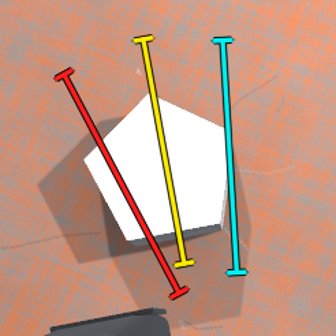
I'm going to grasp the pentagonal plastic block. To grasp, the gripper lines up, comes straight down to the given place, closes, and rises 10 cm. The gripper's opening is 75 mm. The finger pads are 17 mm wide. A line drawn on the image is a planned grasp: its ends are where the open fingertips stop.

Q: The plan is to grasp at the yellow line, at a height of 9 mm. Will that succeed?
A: Yes.
